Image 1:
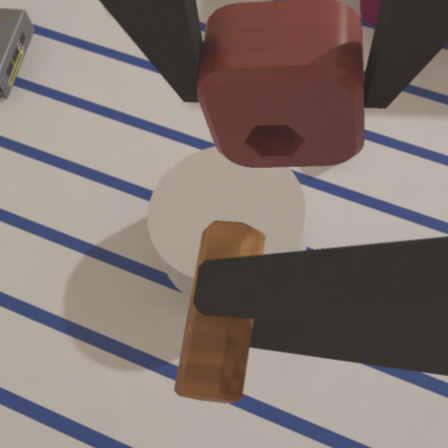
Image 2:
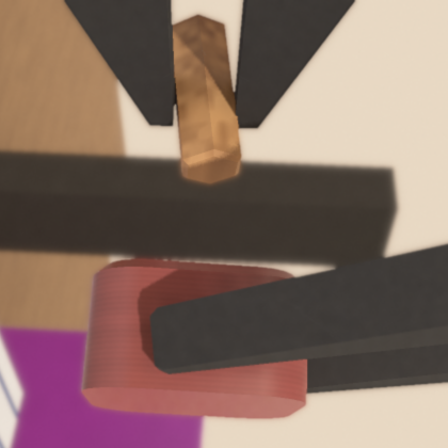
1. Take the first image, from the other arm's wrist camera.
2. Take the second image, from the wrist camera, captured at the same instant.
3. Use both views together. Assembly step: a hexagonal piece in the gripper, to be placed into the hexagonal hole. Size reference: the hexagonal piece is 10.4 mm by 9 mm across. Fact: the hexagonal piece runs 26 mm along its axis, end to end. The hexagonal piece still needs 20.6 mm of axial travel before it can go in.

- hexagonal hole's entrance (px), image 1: (274, 142)
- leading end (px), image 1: (234, 229)
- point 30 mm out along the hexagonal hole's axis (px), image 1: (264, 297)
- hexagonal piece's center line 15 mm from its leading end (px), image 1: (219, 322)
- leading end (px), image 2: (212, 170)
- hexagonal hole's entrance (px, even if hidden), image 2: (168, 290)
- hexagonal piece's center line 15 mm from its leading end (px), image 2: (202, 88)
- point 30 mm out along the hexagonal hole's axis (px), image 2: (181, 98)
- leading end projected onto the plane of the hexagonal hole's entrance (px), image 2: (204, 300)
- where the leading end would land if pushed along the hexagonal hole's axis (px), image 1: (244, 125)
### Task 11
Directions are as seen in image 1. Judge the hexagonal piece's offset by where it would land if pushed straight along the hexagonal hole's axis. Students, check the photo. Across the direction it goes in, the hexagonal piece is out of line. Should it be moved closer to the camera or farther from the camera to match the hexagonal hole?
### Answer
Farther
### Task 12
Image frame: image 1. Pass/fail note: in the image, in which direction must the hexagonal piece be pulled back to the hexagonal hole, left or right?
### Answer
Right
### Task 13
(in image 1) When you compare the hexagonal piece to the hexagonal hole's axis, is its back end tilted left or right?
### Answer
left
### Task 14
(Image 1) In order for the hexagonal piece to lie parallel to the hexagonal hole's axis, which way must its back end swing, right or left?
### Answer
right
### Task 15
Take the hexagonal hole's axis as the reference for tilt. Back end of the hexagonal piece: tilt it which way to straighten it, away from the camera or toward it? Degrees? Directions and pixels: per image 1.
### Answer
Toward the camera, 9°
